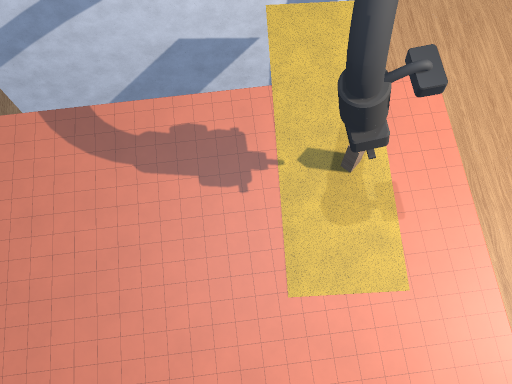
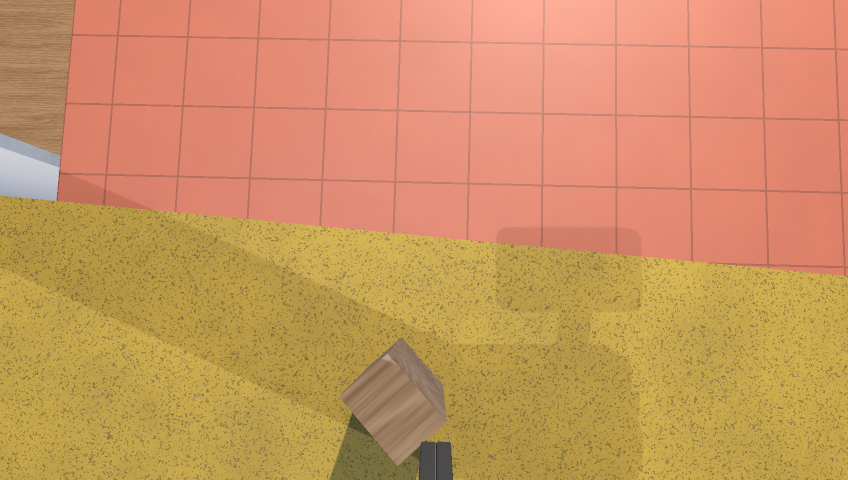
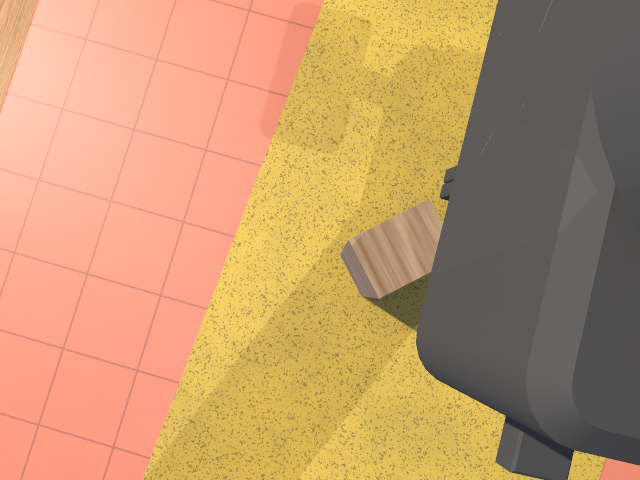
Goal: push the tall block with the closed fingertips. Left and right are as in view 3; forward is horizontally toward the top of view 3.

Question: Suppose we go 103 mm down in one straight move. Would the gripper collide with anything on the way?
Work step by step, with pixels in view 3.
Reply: Path of the gripper's tip: [457, 188] to [404, 227]
Height above the table: 130 mm to 27 mm
After 42 mm, a finger hits the tall block at [439, 218].
Answer: Yes.
